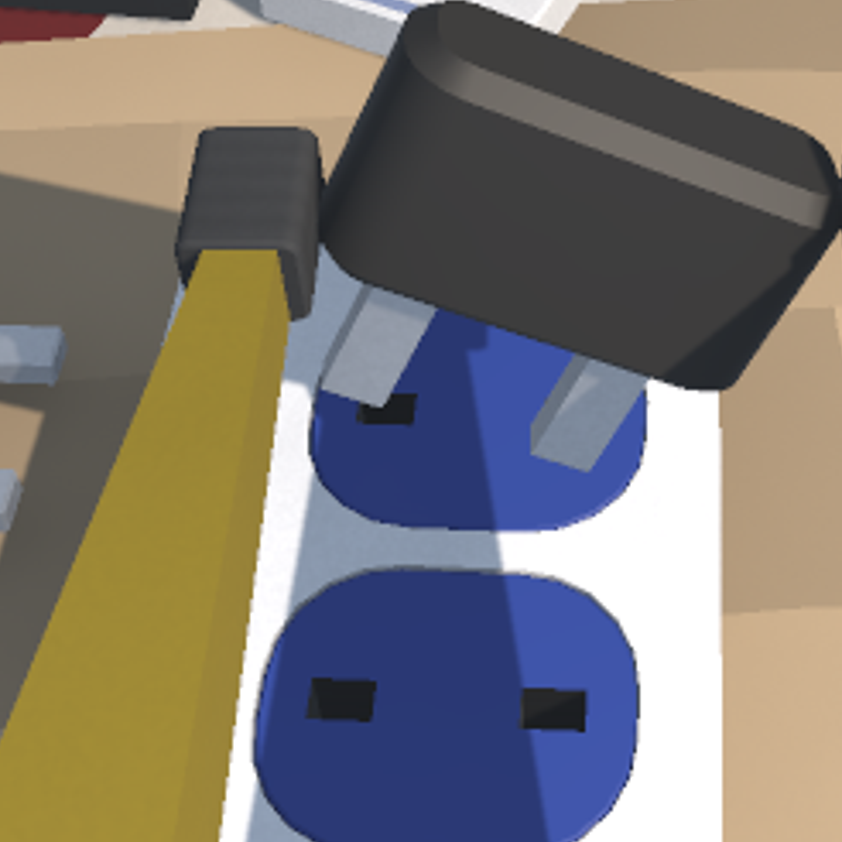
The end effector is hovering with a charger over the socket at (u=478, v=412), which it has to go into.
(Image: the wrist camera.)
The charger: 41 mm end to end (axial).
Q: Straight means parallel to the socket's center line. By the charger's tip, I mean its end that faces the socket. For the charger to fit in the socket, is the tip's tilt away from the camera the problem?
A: No
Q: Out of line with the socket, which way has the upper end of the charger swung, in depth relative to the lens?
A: Away from the lens
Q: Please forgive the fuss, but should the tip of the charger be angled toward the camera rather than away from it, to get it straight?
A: No
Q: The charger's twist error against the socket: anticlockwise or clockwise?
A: The twist error is anticlockwise.
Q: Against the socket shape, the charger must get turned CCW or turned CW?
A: CW
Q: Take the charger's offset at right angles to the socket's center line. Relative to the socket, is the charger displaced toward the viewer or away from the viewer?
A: Toward the viewer
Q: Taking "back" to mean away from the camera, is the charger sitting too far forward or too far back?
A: too far forward
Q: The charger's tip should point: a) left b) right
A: b
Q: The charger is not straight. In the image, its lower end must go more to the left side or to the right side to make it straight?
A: right
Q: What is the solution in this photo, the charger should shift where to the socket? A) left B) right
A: B
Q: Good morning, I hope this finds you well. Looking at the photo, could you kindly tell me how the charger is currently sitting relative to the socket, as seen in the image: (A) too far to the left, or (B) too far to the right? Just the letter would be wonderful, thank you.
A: A
